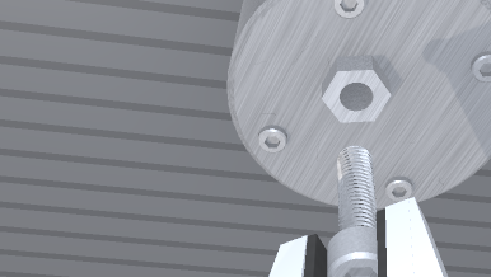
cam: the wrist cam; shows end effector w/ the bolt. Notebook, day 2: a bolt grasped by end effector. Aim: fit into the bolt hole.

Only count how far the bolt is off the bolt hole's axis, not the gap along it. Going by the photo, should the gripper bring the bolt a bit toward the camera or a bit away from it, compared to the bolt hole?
A bit away from the camera, 7 mm.
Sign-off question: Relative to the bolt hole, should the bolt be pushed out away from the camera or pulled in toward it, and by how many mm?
Out away from the camera, 7 mm
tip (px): (354, 158)
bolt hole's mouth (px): (356, 96)
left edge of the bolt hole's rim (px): (339, 97)
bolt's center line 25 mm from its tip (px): (360, 265)
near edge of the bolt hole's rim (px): (355, 82)
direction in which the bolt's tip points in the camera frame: [-0.02, -0.61, 0.79]
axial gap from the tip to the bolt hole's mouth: 31 mm
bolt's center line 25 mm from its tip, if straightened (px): (360, 265)
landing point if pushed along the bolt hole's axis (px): (350, 67)
